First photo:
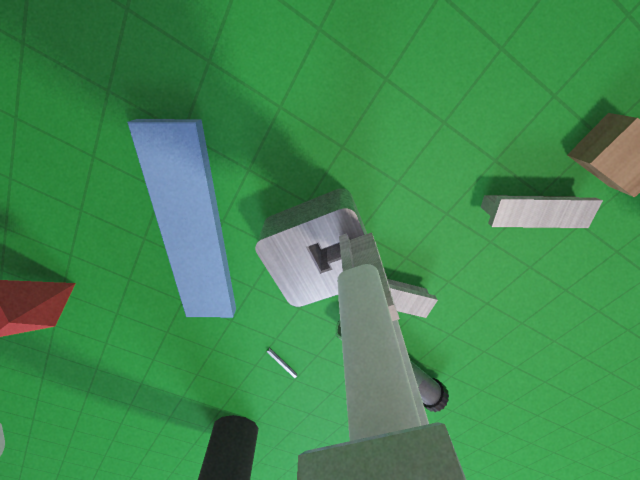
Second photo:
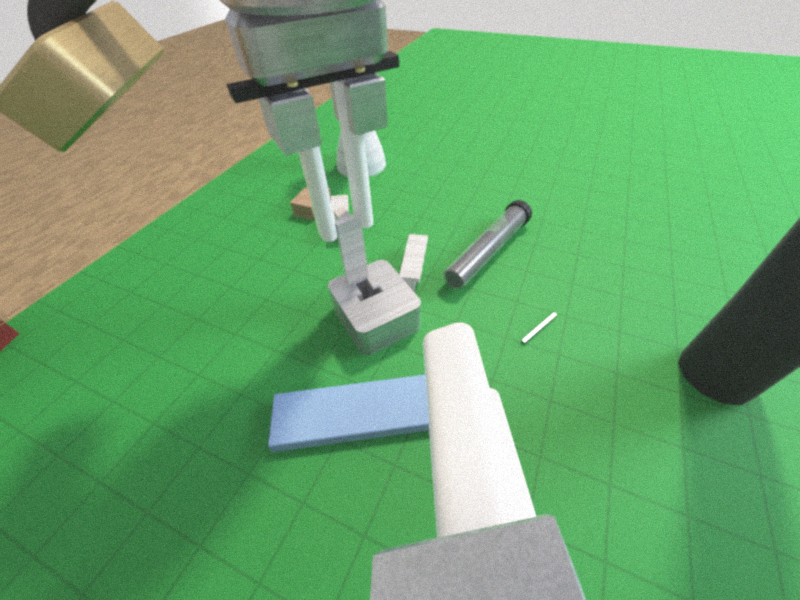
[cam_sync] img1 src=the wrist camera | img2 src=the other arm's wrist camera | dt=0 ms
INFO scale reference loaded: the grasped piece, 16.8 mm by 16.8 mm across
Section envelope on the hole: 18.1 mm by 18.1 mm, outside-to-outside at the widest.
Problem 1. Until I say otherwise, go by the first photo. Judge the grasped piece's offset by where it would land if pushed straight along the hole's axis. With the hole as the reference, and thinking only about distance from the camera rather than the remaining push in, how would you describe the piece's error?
Closer to the camera than the target
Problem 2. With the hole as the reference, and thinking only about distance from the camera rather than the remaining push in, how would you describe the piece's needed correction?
Further from the camera
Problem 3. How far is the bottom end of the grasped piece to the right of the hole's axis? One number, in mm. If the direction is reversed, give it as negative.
16.6
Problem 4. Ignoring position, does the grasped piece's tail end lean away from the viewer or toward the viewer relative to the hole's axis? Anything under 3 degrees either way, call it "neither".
neither
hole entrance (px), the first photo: (329, 254)
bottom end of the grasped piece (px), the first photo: (359, 243)
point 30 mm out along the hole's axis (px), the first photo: (331, 290)
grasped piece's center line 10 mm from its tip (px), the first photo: (361, 253)
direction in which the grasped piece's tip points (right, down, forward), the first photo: [0.00, -0.51, 0.86]
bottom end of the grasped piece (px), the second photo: (354, 273)
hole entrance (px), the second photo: (365, 288)
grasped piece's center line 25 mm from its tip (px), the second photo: (349, 249)
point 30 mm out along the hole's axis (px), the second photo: (361, 258)
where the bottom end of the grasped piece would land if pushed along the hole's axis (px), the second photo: (354, 274)
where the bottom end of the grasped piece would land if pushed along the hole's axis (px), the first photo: (358, 242)
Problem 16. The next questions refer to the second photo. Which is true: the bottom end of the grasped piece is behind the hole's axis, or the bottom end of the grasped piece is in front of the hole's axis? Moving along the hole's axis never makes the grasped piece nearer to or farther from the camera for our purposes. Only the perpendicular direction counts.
behind
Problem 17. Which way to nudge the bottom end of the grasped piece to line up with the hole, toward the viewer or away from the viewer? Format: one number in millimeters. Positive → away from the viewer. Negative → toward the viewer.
-16.1
